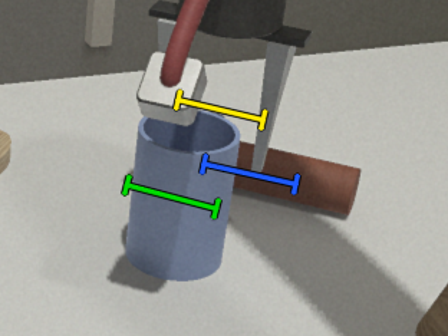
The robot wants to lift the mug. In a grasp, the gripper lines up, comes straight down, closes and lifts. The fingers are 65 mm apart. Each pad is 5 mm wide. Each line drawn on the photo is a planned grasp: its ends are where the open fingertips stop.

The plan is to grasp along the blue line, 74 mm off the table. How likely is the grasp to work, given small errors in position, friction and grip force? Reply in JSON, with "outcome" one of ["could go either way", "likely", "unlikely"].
{"outcome": "likely"}
